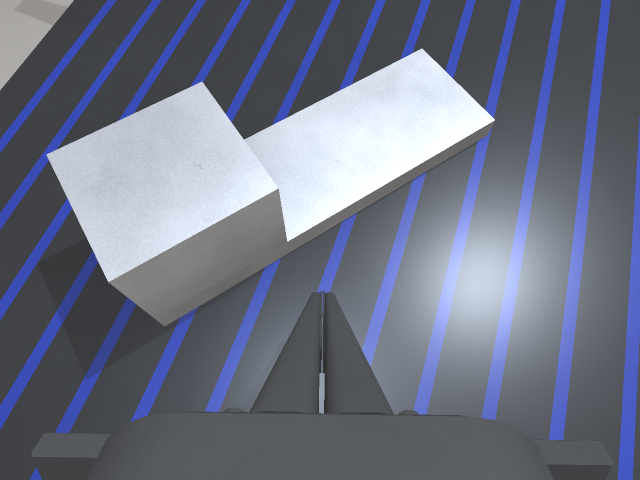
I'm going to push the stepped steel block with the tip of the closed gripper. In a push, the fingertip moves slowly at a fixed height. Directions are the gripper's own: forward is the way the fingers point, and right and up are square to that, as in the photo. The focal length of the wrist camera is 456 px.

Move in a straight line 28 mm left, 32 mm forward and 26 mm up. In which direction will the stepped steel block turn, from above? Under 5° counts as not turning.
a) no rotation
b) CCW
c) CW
a

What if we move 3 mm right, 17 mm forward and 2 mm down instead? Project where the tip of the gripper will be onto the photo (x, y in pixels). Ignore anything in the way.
[331, 279]

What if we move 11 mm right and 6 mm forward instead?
[353, 291]

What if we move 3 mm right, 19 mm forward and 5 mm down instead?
[331, 284]
